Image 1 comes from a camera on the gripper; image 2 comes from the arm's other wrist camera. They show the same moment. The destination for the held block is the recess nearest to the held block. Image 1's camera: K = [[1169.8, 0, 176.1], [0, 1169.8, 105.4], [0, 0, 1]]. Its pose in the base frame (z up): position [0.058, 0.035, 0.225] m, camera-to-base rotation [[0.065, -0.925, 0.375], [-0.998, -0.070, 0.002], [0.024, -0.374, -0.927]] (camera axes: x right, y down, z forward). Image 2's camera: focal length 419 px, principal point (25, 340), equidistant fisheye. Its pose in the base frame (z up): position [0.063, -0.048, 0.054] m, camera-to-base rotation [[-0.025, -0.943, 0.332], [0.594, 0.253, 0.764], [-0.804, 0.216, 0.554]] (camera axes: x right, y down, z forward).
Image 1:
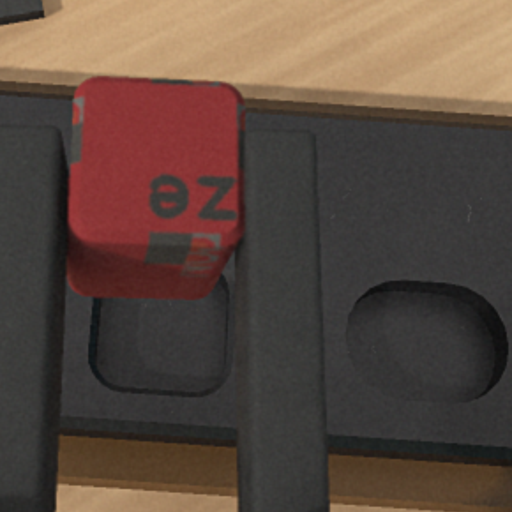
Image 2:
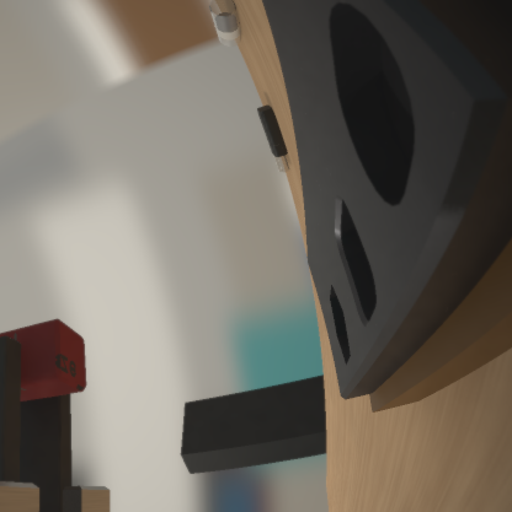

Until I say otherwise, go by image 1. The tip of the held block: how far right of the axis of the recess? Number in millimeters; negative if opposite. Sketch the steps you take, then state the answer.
Tip at (142, 227), recess at (162, 322)
Gap along the axis ≈ 68.5 mm
Pushed straight in, it lands at (143, 344)
Its miss has a component of 19.2 px left
Scale that way ≈ 6.11 px/mm
Offset = 19.2 / 6.11 = 3.1 mm
Answer: -3.1
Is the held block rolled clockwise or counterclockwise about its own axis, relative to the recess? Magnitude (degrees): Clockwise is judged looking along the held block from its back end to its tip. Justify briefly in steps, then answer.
Across its tip, its midline runs from (77, 225) to (206, 230)
Matched to the recess, that would run from (77, 222) to (206, 233)
So it's rolled about 3° counterclockwise
Answer: counterclockwise, 3°
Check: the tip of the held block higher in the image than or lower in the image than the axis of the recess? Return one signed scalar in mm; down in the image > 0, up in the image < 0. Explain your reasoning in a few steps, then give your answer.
Tip at (142, 227), recess at (162, 322)
Gap along the axis ≈ 68.5 mm
Pushed straight in, it lands at (143, 344)
Its miss has a component of 22.4 px down in the image
Scale that way ≈ 6.11 px/mm
Offset = 22.4 / 6.11 = 3.7 mm
Answer: 3.7
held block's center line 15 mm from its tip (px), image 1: (152, 186)
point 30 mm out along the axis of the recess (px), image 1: (165, 278)
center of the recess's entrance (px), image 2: (353, 262)
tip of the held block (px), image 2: (73, 355)
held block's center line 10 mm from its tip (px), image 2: (39, 362)
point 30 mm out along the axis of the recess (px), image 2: (221, 297)
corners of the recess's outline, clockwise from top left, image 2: (337, 189), (377, 292), (363, 328), (335, 241)
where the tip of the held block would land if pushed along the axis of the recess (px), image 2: (358, 285)
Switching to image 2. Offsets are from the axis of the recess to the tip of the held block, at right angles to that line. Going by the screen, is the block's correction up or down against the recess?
The correction is up on the screen.
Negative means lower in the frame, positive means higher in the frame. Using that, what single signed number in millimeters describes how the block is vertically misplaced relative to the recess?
-4.6 mm
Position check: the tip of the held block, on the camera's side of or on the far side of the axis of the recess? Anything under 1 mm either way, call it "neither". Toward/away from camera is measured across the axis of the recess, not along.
far side
